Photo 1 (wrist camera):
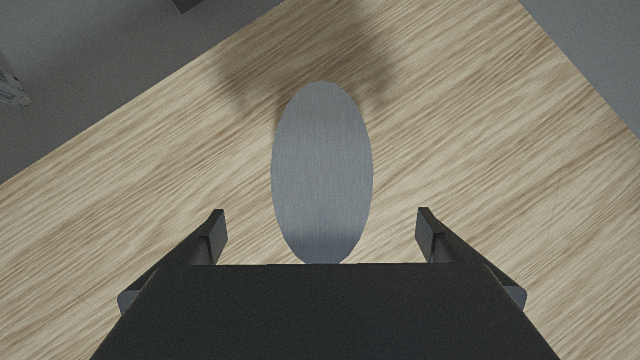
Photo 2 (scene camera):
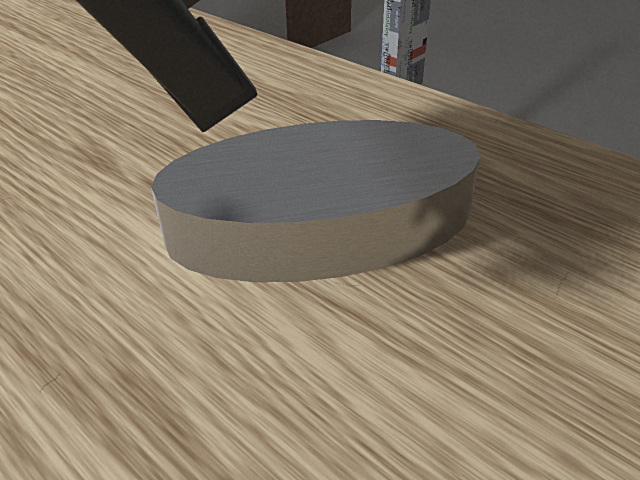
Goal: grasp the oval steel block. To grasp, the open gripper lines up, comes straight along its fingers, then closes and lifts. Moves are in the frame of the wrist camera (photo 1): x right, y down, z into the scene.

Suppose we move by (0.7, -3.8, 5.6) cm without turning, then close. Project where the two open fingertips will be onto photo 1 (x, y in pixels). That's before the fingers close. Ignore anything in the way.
(258, 161) and (401, 159)

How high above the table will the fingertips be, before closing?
3.7 cm

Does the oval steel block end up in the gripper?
No.

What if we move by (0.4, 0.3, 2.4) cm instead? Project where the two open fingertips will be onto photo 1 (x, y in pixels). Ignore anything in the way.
(244, 223) and (410, 221)

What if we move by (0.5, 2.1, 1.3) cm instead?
(241, 257) and (418, 255)
